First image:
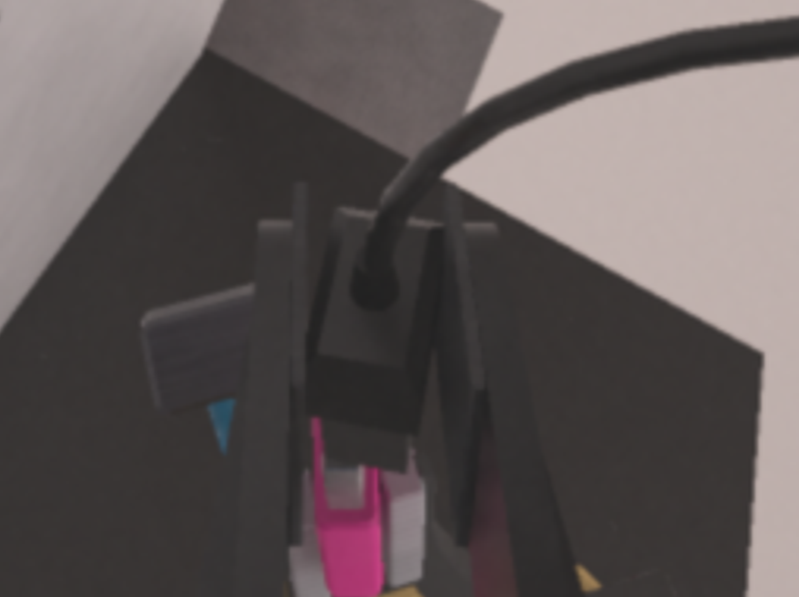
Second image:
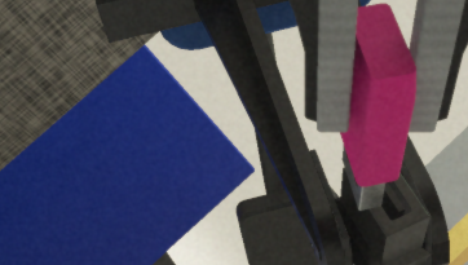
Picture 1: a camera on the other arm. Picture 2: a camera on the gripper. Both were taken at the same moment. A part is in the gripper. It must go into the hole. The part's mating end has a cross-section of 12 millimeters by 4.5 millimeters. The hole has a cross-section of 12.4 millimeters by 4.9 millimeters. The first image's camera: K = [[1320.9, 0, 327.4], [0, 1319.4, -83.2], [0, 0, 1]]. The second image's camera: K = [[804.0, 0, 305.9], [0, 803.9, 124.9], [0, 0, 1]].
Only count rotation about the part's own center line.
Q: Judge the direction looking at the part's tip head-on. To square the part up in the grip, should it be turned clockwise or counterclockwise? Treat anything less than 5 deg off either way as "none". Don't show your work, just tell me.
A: counterclockwise
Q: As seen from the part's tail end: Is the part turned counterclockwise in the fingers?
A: yes
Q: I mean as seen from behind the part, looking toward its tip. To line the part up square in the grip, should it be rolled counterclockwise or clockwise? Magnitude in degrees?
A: clockwise, 14 deg
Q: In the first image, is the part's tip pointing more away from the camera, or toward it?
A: toward
